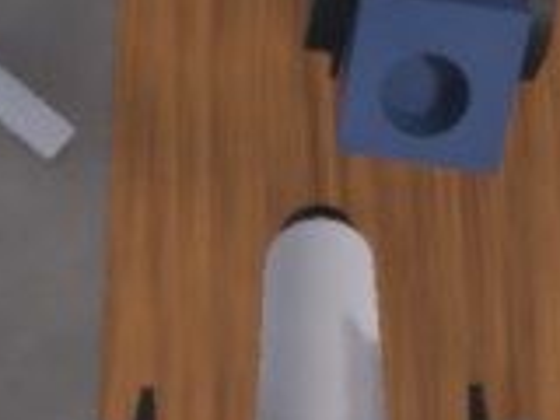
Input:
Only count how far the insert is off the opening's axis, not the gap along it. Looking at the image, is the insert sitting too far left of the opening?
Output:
Yes
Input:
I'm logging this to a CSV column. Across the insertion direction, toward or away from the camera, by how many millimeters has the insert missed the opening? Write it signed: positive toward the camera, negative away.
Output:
-16
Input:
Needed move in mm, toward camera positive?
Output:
16 mm
